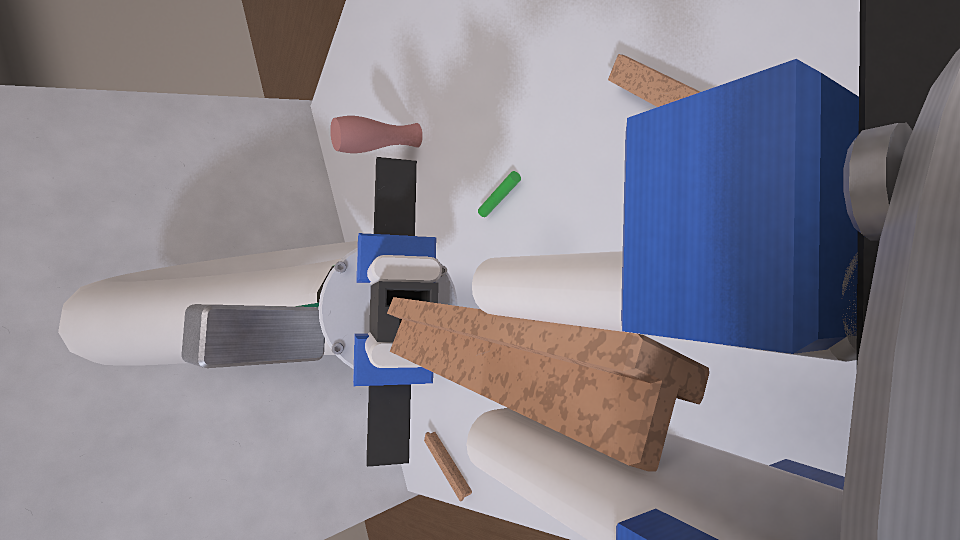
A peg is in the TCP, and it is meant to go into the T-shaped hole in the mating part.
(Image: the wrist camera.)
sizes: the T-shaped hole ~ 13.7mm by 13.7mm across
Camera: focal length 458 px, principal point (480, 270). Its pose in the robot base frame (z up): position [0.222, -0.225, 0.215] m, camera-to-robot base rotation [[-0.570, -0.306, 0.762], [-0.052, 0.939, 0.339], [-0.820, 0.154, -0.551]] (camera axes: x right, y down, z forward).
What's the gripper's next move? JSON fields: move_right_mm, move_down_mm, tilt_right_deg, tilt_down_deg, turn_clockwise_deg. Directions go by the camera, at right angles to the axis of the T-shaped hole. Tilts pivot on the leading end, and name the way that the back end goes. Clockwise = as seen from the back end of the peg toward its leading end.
{"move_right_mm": 4.1, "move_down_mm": -3.9, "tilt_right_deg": -13, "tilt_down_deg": -3, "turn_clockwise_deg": -21}
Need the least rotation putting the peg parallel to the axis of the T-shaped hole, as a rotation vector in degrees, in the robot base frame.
[-4, 11, 5]
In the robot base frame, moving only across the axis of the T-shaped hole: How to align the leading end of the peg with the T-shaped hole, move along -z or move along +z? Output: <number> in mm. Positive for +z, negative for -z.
-5
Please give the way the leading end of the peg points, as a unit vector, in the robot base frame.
[0.94, 0.33, -0.09]
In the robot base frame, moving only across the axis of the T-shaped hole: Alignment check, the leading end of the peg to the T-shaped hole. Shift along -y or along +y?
-y
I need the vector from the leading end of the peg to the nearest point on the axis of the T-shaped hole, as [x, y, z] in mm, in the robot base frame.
[0.0, -3.3, -4.6]
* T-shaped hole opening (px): (408, 311)
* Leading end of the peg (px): (405, 329)
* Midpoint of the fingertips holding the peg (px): (527, 358)
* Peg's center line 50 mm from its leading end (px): (508, 361)
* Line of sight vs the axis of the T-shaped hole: 8 degrees
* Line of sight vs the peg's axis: 21 degrees
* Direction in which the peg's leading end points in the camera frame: [-0.48, 0.01, 0.88]
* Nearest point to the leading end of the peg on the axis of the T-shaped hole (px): (421, 314)
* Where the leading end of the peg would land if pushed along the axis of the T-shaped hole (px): (395, 324)
